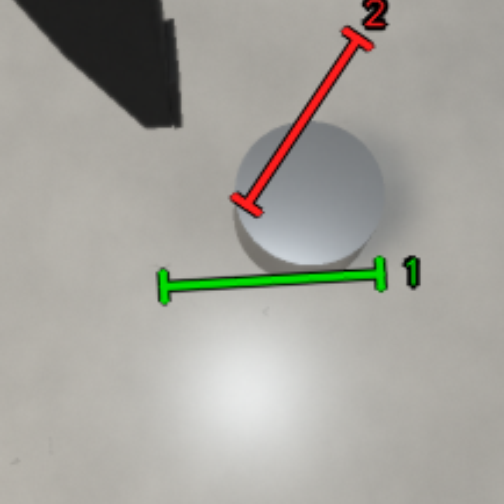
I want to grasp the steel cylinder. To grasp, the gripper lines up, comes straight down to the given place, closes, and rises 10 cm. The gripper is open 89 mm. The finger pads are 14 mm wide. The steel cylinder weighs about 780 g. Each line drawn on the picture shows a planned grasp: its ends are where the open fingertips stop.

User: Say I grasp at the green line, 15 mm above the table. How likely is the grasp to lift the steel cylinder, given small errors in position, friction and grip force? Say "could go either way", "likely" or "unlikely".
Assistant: unlikely
